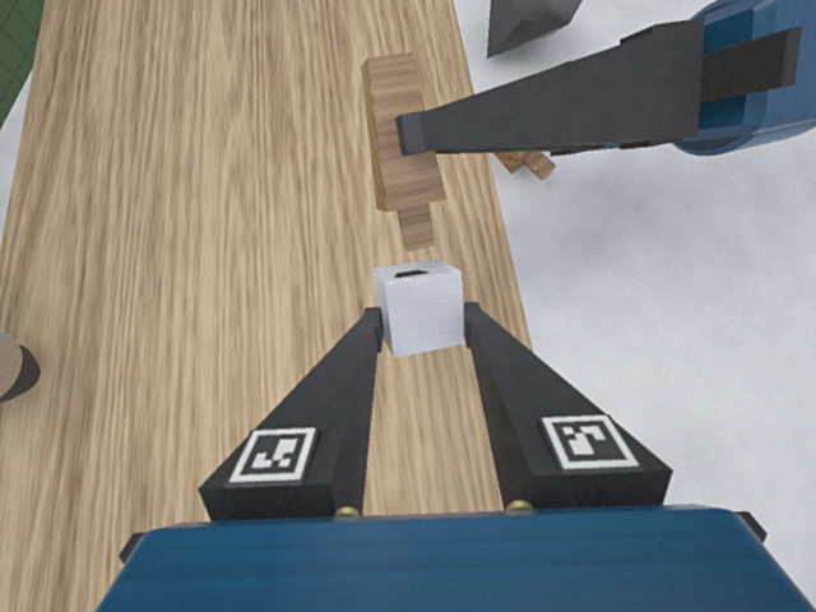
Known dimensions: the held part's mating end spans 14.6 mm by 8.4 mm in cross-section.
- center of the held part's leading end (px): (417, 247)
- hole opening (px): (409, 273)
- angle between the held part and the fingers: 90°
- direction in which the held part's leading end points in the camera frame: [0.18, 0.92, 0.34]
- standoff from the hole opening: 11.2 mm
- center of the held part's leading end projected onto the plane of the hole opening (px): (420, 271)

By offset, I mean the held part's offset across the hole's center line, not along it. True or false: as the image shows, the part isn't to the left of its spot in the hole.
True

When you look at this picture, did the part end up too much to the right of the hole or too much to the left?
right

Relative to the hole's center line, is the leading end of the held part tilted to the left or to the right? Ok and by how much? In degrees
right, 5°

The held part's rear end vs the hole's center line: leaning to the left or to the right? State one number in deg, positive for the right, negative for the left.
-5

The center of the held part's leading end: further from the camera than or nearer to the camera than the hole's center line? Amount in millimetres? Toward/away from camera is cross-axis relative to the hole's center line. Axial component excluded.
Can't tell exactly from this view: somewhere between 1.0 mm nearer and 9.0 mm further. I'd look again from closer, or from another side.
